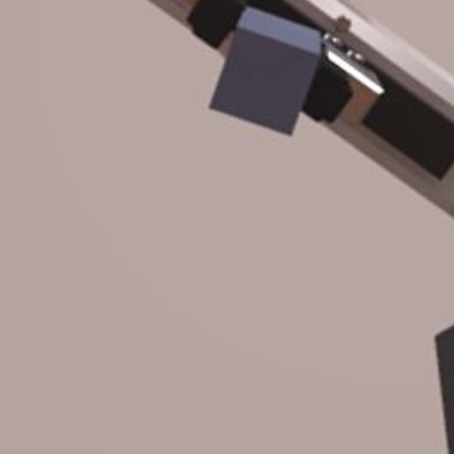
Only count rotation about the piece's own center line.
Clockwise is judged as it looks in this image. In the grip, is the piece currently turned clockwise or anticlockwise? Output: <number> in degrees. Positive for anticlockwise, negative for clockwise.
17
